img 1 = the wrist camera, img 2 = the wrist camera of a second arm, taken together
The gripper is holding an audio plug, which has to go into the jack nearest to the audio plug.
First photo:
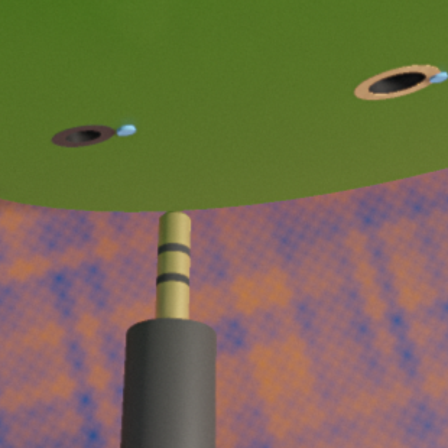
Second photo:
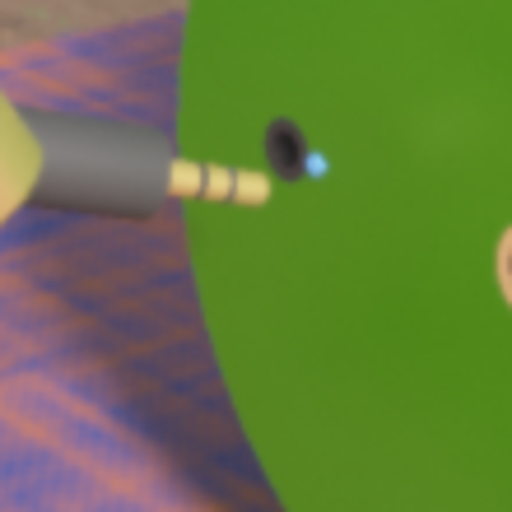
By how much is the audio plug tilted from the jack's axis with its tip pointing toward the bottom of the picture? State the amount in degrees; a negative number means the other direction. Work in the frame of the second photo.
+18.9
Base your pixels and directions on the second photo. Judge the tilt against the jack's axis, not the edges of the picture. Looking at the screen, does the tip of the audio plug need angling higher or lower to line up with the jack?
Higher
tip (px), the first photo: (174, 216)
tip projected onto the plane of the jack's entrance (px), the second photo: (341, 168)
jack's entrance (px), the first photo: (83, 136)
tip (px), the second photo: (261, 190)
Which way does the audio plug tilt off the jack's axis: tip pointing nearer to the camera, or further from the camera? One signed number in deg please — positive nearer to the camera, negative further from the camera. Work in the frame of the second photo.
+1.2
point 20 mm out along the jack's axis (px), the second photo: (140, 187)
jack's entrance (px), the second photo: (286, 149)
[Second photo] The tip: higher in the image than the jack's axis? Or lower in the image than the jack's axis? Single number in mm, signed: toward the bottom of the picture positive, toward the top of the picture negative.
+3.4
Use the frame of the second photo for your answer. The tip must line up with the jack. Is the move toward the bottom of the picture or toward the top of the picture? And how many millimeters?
up, 3.4 mm
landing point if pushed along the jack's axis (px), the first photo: (158, 120)
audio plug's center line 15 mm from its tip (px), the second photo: (137, 172)
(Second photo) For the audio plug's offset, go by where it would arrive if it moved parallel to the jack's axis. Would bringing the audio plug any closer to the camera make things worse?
Yes
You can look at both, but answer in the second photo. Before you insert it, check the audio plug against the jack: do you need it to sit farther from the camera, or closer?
Farther
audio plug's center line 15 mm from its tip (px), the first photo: (171, 344)
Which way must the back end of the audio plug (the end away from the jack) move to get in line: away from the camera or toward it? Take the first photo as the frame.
Away from the camera
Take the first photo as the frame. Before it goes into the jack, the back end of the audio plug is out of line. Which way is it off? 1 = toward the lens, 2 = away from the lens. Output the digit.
1
